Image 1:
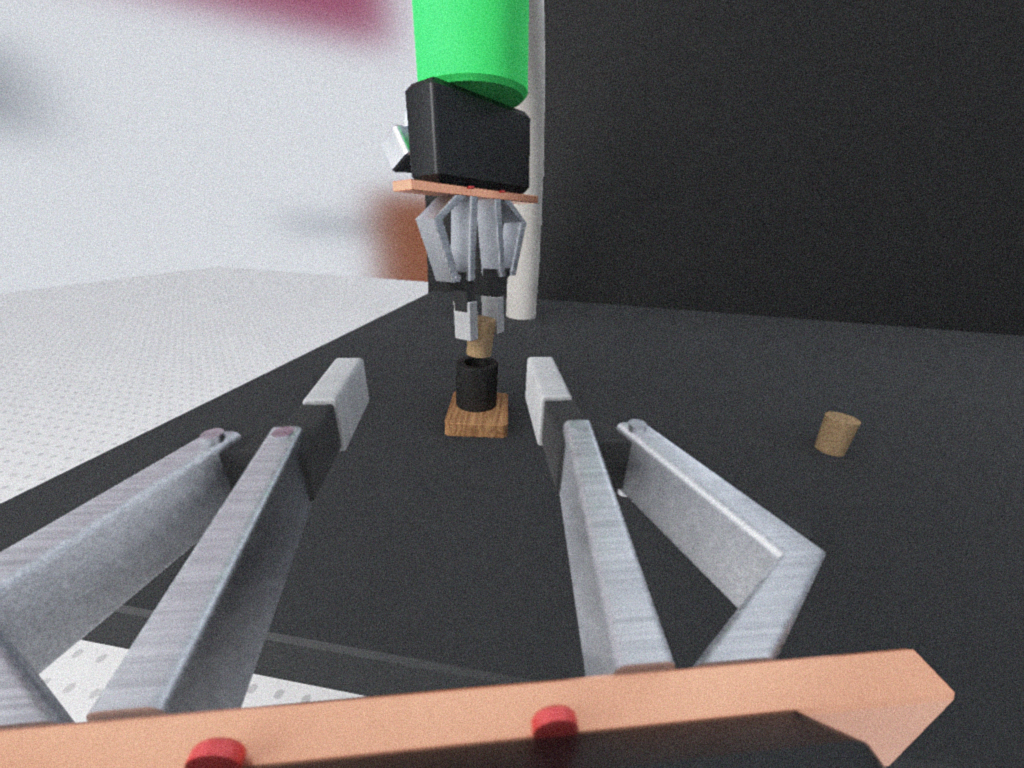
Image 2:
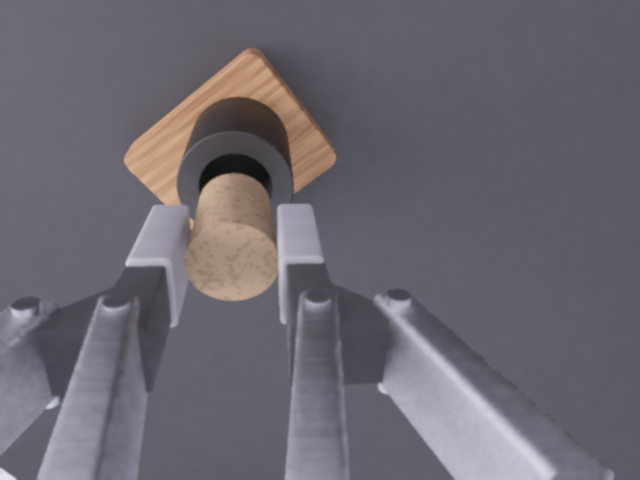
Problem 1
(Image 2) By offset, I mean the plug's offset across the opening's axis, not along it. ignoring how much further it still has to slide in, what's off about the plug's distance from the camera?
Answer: it's too far

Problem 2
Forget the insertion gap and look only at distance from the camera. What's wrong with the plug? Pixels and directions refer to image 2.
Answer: Too far from the camera.

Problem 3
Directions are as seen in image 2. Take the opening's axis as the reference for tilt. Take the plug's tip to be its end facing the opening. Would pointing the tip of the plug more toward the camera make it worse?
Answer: Yes

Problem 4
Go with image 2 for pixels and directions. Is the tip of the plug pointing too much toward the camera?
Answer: Yes

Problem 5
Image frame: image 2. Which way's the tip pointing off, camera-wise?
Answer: Toward the camera.

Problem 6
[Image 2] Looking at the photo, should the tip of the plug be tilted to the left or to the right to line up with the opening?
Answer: To the right.

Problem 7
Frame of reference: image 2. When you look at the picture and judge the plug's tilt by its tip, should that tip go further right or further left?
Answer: The tip should go further right.
